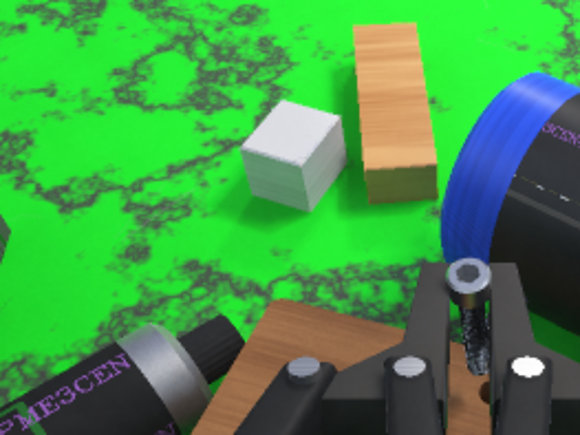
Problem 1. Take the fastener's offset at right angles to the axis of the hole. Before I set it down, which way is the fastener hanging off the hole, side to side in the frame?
Left
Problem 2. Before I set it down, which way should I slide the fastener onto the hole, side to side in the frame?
Right
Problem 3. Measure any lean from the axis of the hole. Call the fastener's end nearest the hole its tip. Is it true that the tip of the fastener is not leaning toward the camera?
Yes
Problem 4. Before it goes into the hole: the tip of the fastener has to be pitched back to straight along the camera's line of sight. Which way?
Toward the lens
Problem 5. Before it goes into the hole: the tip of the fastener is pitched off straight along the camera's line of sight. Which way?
Away from the lens
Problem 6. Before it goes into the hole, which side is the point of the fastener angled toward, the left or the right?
It's angled toward the right.
